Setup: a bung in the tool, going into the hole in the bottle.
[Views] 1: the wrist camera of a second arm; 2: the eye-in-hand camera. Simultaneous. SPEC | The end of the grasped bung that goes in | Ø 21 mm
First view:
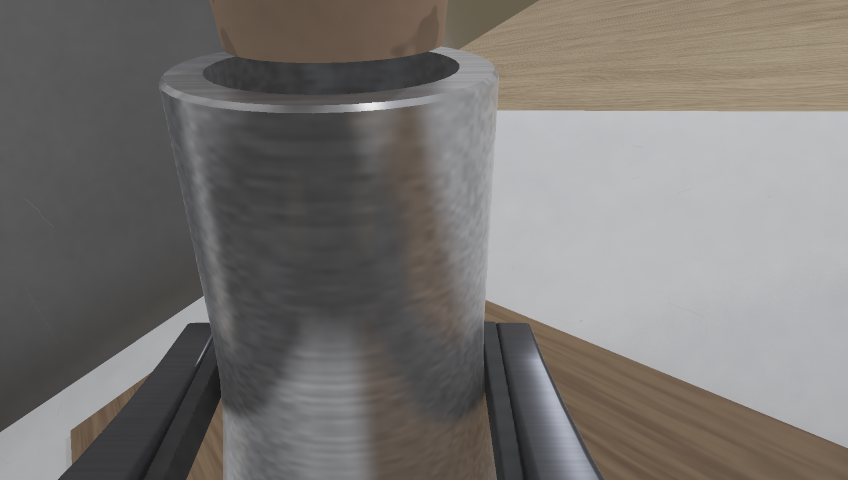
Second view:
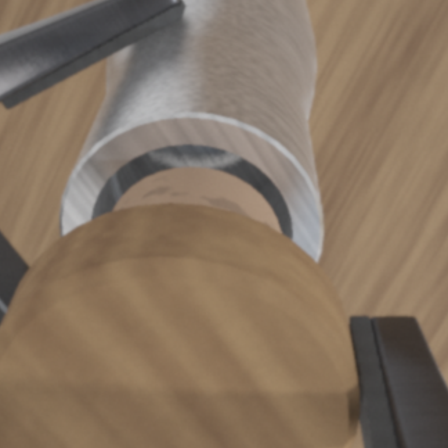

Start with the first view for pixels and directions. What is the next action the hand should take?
It's lined up and straight, so guide it straight in.
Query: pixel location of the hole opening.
(334, 65)
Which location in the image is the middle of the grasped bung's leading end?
(335, 42)
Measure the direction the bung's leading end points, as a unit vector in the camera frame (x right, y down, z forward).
[0.01, 0.88, 0.47]
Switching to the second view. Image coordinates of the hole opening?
(192, 236)
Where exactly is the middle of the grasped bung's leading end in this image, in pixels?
(194, 245)
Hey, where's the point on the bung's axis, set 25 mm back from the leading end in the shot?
(172, 417)
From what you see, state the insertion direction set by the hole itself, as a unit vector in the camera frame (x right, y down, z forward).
[-0.03, -0.47, 0.88]
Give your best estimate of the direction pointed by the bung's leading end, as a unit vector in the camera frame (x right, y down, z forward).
[-0.03, -0.47, 0.88]
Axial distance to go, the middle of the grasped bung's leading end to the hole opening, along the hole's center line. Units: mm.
1.9 mm
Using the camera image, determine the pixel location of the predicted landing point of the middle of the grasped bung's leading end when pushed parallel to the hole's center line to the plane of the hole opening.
(195, 236)
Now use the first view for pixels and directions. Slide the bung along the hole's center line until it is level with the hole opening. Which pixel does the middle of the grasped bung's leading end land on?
(337, 64)
